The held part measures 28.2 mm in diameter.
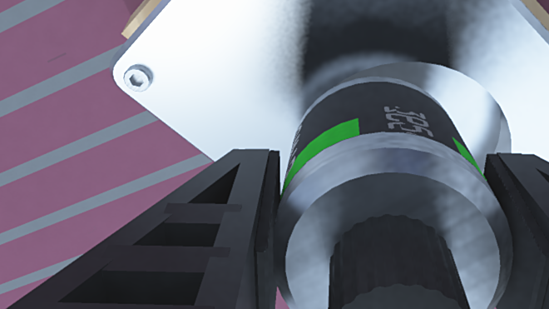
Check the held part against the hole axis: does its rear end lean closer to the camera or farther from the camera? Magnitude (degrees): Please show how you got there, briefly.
If it were straight, the held part would be seen about 35° from end-on
It's seen about 24° from end-on
Its rear end leans 35 - 24 = 11° closer to the camera, so its leading end points farther from the camera
=> closer, 11°
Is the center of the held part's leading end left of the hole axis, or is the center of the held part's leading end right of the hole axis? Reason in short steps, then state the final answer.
Leading end at x=374, y=151, hole at x=403, y=156
Gap along the axis ≈ 2.6 mm
Pushed straight in, it lands at x=373, y=143
Its miss has a component of 28.1 px left
Scale that way ≈ 5.67 px/mm
Offset = 28.1 / 5.67 = 5.0 mm
=> left
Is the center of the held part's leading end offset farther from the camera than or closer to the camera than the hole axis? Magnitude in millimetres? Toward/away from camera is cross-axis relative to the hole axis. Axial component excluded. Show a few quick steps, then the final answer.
Leading end at x=374, y=151, hole at x=403, y=156
Gap along the axis ≈ 2.6 mm
Pushed straight in, it lands at x=373, y=143
Its miss has a component of 15.4 px closer to the camera
Scale that way ≈ 4.64 px/mm
Offset = 15.4 / 4.64 = 3.3 mm
=> closer, 3.3 mm
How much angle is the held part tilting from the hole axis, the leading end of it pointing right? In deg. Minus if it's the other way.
-2
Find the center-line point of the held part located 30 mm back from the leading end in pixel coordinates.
x=388, y=252
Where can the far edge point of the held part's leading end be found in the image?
x=382, y=213
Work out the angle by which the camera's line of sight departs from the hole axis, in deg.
36°
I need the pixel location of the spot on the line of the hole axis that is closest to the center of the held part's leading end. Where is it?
x=404, y=164
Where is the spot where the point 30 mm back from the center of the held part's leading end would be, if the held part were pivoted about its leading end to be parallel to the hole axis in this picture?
x=384, y=292
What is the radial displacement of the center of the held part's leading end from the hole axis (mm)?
6.0 mm
